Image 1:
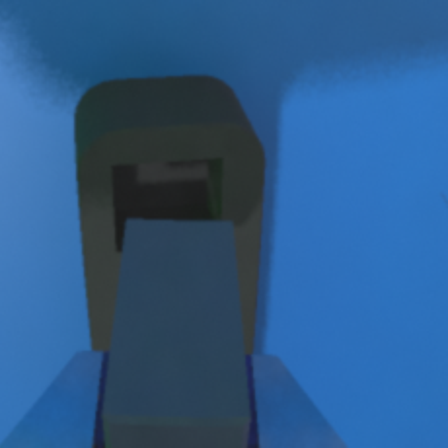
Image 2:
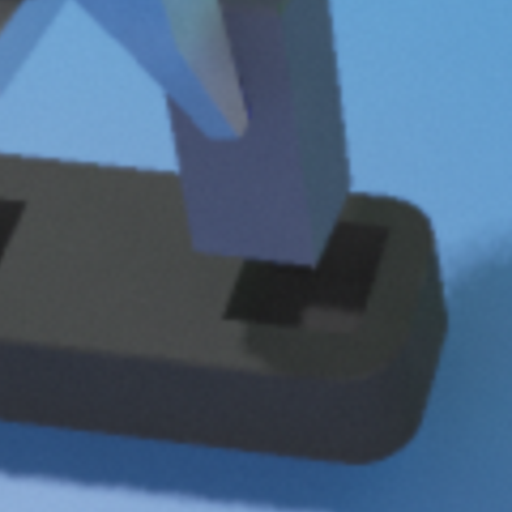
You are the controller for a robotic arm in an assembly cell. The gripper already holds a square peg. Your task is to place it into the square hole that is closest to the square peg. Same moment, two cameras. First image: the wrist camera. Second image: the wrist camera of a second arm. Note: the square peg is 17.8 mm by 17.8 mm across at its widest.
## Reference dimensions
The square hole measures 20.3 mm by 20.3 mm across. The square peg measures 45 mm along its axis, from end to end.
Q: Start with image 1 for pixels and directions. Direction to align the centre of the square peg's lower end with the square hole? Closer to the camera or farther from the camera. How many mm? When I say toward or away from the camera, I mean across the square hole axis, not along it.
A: 3 mm closer
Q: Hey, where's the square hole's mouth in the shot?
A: [168, 207]
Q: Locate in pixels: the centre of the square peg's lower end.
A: [178, 257]
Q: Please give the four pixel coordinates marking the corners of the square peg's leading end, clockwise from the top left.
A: [131, 220], [227, 222], [223, 291], [133, 289]
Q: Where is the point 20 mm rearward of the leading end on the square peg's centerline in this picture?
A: [177, 335]
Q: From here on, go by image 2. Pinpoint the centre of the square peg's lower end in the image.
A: [275, 221]
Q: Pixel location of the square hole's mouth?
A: [308, 272]
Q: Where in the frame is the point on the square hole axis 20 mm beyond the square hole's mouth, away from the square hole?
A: [288, 185]
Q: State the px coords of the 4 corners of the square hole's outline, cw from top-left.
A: [261, 212], [391, 226], [357, 335], [221, 319]
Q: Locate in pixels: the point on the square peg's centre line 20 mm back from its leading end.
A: [258, 113]
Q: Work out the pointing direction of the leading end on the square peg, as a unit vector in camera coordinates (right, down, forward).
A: [-0.01, 0.79, 0.61]
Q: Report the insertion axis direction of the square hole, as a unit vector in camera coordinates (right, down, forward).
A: [0.01, 0.68, 0.73]
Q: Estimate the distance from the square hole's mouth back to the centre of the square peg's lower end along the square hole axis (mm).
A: 12
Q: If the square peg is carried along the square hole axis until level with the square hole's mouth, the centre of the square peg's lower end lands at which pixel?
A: [287, 270]
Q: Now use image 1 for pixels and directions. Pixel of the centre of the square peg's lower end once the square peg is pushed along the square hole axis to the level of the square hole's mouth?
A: [169, 220]
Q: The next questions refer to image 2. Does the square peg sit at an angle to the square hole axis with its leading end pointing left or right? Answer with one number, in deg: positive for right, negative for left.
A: -4
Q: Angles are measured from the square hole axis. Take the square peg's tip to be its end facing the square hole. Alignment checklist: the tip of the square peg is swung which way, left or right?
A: left
